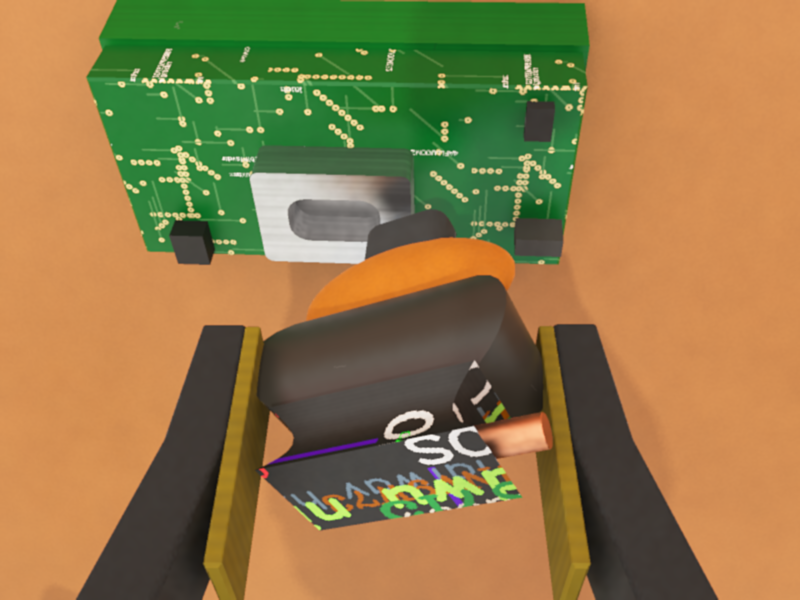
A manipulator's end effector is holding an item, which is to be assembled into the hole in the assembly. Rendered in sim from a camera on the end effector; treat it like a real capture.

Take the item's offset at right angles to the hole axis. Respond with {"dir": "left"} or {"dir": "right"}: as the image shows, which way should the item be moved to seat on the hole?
{"dir": "left"}

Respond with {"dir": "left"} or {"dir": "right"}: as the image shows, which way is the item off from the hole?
{"dir": "right"}

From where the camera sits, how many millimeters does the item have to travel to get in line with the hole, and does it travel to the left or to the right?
14.8 mm, to the left

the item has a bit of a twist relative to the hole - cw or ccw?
ccw

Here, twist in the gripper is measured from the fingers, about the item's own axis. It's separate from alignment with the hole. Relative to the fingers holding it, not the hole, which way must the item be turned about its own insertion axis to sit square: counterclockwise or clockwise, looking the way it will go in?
Clockwise

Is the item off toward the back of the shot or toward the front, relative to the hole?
Toward the front
